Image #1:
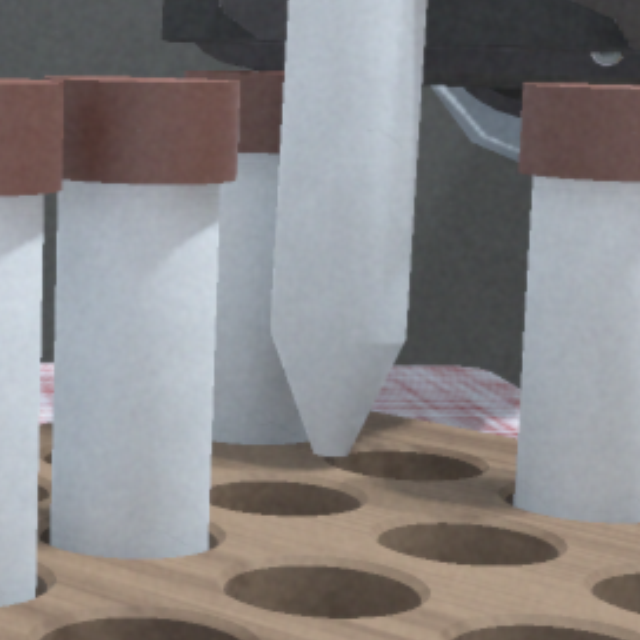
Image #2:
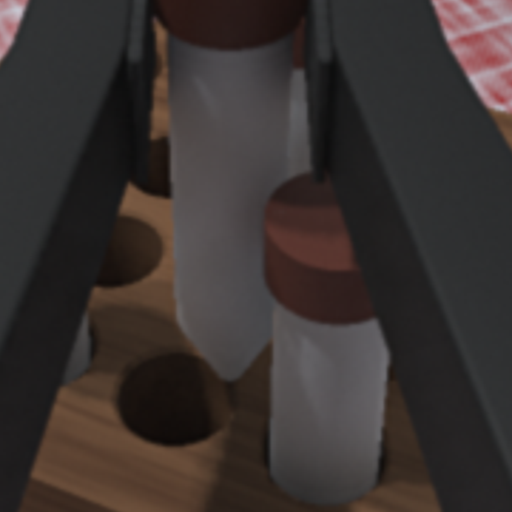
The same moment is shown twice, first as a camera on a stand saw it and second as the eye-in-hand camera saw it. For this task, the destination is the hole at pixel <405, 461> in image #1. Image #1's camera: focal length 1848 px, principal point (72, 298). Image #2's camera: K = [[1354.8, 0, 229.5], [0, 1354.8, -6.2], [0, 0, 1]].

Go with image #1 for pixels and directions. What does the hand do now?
Swing the held test tube's top 4° toward the camera, pivoting on its tip. Shift the held test tube 7.9 mm right and 2.2 mm away from the camera. Then slide it straight in.
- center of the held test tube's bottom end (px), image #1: (330, 454)
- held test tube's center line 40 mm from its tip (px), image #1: (353, 73)
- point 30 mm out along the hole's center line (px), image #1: (419, 179)
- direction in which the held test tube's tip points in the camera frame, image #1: [-0.05, 1.00, 0.07]
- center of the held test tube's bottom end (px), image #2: (229, 369)
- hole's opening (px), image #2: (175, 394)
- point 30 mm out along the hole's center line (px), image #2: (170, 230)
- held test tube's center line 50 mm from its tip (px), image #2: (229, 97)
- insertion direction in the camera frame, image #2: [0.00, 0.84, 0.55]
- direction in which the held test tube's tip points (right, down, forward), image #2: [0.00, 0.80, 0.61]
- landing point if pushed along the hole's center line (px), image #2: (229, 373)
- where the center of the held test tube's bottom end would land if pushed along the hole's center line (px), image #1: (330, 461)
